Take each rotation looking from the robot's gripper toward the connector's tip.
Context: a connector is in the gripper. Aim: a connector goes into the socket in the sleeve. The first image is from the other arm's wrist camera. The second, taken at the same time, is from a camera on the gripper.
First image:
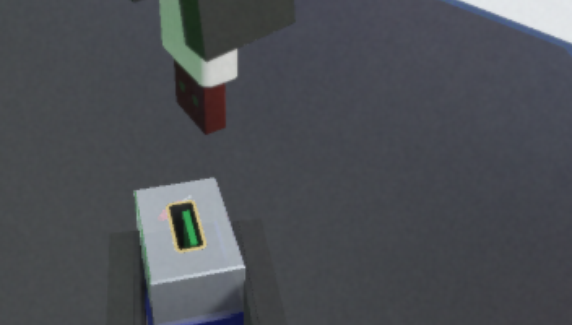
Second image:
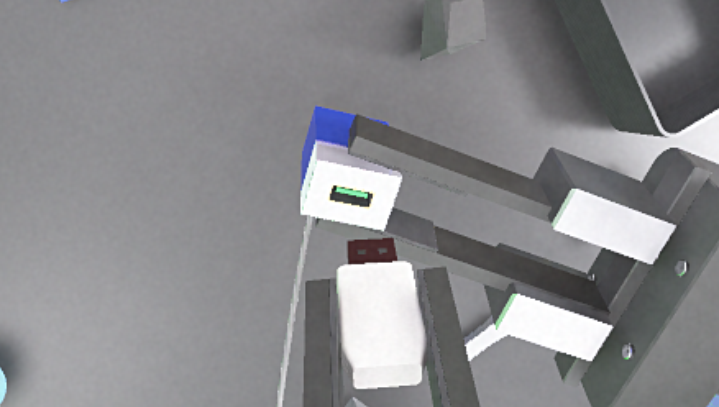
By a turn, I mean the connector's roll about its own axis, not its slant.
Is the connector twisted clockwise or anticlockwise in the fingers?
clockwise
